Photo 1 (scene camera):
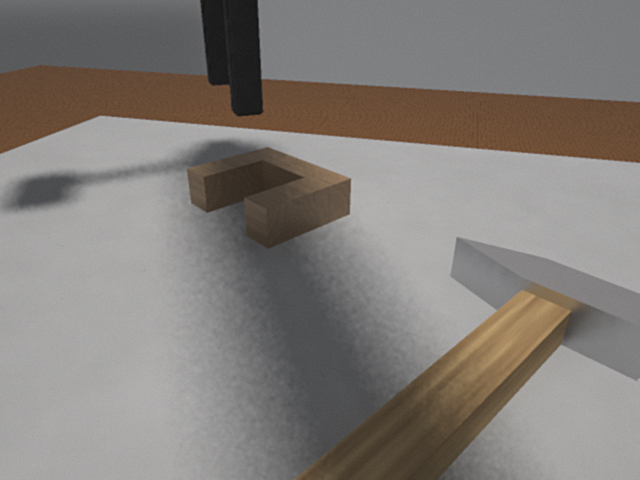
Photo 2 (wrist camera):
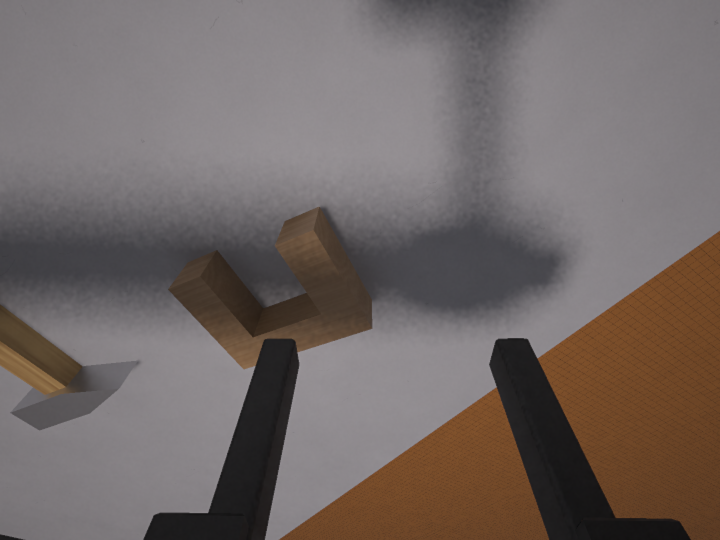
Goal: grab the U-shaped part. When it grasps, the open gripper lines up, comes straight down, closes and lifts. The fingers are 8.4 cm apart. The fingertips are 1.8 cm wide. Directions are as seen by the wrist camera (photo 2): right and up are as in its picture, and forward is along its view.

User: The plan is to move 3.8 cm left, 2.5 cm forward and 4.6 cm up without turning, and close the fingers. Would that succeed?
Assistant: Yes.

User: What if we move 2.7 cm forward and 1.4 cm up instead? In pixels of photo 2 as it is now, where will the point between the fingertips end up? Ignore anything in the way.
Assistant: (388, 310)

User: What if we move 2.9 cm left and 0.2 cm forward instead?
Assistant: (329, 349)

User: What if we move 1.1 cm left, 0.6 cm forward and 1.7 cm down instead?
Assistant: (368, 385)

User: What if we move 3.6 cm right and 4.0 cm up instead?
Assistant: (475, 258)
